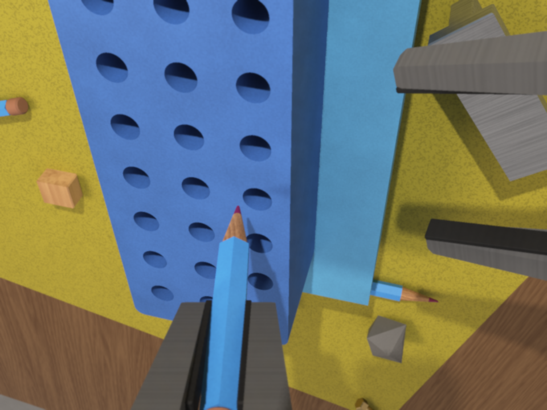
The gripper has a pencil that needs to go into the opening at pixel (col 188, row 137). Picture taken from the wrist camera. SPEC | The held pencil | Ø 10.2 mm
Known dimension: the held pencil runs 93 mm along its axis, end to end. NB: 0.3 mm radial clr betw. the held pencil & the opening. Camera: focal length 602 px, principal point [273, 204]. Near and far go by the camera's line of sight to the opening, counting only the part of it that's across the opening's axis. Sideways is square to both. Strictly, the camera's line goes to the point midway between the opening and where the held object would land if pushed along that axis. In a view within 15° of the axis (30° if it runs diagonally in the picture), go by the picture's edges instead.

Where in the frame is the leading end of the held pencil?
[238, 206]

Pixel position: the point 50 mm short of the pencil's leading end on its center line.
[228, 311]

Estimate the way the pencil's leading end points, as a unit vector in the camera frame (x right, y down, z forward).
[0.00, -0.56, 0.83]

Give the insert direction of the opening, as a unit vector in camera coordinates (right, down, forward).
[0.26, -0.68, 0.69]

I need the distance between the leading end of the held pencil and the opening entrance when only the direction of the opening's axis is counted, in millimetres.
10.8 mm

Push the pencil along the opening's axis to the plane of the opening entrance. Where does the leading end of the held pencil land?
[247, 185]

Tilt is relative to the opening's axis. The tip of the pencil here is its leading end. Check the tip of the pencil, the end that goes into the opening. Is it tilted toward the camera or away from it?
Away from it

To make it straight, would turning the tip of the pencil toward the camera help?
Yes

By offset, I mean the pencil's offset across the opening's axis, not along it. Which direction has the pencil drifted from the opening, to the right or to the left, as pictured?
It has drifted to the right.

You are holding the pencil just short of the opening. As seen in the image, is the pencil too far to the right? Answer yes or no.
Yes

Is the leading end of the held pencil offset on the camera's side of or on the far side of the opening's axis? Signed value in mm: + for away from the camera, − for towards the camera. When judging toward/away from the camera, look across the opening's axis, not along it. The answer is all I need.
7.8

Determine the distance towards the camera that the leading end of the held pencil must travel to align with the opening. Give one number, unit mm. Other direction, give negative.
7.8

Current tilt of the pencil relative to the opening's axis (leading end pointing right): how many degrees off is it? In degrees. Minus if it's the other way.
-9

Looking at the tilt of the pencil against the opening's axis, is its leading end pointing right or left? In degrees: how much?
Left, 9°

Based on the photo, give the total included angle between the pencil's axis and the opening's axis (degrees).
18°
